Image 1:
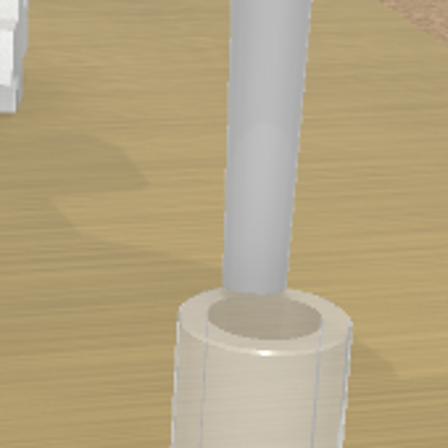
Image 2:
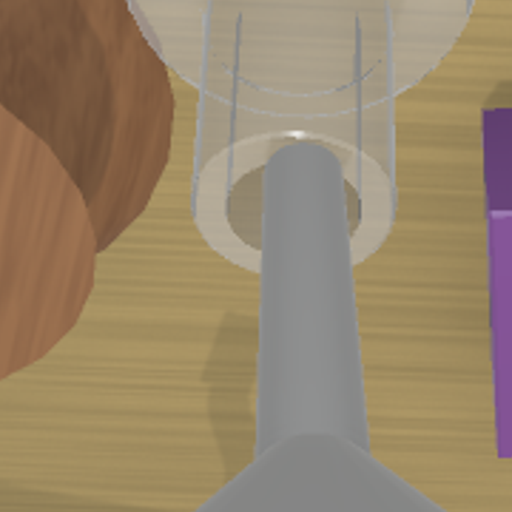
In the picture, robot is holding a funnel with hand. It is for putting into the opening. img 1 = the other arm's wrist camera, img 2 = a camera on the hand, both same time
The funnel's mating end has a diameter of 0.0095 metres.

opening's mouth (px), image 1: (264,316)
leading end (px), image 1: (254,285)
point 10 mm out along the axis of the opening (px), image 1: (270,236)
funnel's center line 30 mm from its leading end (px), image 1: (269,36)
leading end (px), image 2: (303,174)
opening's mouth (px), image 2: (293,210)
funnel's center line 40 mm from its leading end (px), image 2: (313,482)
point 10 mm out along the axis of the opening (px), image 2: (291,285)
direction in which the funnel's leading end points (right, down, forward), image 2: [-0.05, -0.71, 0.70]
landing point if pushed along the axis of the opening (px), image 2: (303,165)
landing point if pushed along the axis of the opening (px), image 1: (253,296)
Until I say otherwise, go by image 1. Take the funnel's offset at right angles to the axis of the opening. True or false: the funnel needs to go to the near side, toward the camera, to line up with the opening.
True
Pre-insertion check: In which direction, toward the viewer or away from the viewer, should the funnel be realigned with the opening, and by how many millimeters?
Toward the viewer, 6 mm
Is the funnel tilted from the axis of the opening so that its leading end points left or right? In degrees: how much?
0 degrees
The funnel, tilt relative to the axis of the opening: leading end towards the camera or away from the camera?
towards
